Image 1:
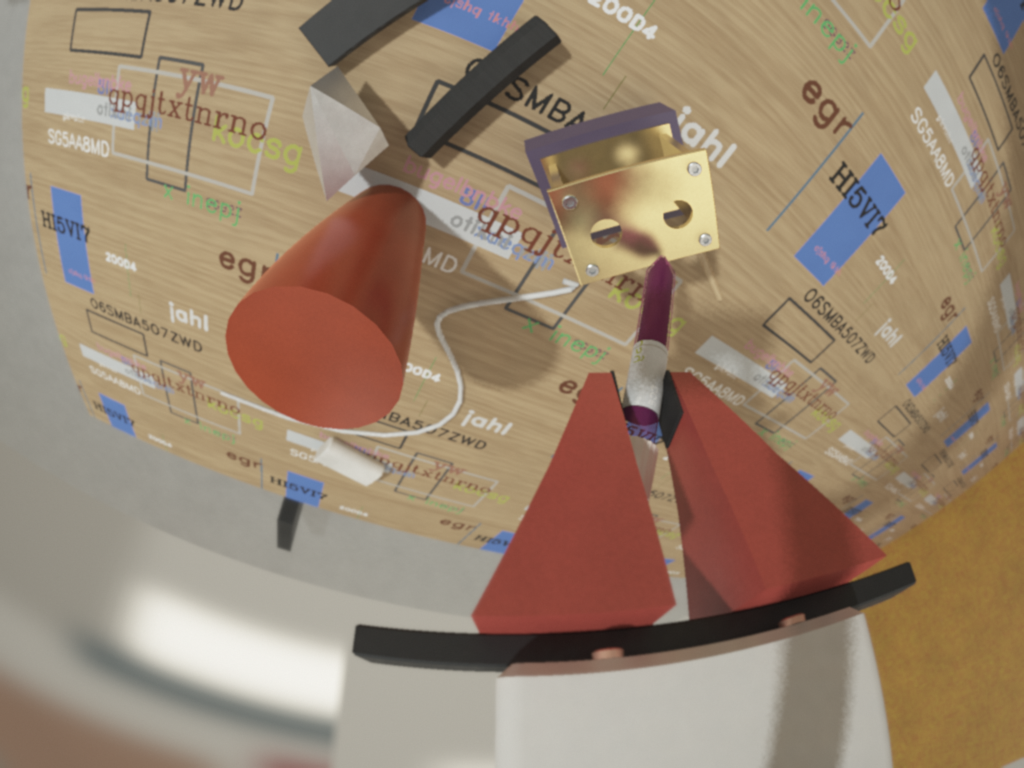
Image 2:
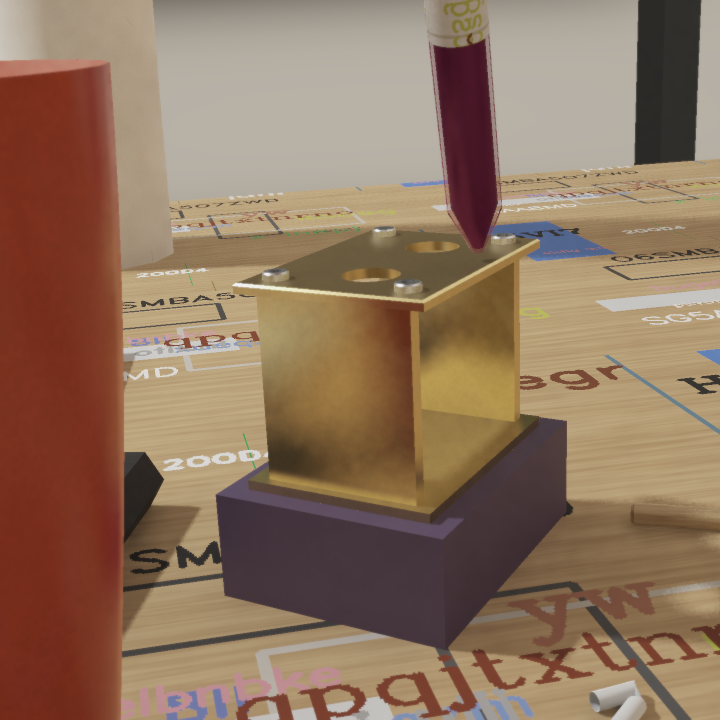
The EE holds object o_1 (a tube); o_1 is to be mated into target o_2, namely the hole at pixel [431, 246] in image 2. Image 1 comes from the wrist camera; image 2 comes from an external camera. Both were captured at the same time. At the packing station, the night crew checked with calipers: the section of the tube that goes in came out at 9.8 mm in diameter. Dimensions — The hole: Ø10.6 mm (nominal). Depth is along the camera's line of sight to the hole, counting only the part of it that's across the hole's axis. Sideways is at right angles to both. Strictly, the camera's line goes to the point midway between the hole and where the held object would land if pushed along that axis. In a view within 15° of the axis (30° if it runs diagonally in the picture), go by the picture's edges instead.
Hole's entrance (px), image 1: [678, 214]
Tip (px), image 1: [662, 257]
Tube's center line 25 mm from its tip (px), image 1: [656, 309]
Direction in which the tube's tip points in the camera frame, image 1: [0.30, -0.82, 0.49]
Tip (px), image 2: [478, 249]
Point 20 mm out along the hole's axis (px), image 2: [429, 143]
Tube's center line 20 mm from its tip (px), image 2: [469, 152]
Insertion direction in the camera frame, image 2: [0.04, 0.95, 0.29]
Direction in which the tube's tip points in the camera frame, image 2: [0.14, 0.78, 0.61]
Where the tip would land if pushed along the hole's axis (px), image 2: [478, 260]
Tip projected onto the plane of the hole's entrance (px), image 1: [661, 255]

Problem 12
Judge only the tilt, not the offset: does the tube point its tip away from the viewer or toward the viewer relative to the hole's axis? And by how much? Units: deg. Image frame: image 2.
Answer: 21 degrees away

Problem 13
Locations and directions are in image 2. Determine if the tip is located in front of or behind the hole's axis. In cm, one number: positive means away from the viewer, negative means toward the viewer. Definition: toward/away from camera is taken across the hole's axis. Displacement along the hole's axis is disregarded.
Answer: -1.3

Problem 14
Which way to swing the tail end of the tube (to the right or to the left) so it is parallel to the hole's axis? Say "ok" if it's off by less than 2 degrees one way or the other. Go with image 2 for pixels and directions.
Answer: Right

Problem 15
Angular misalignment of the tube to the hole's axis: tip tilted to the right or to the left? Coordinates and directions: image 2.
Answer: Right

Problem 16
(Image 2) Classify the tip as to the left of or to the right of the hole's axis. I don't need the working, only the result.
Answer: Right

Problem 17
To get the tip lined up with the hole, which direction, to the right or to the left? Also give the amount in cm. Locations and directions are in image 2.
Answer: 0.9 cm left

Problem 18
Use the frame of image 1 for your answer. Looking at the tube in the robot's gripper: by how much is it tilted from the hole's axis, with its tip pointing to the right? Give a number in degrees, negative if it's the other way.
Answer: 22
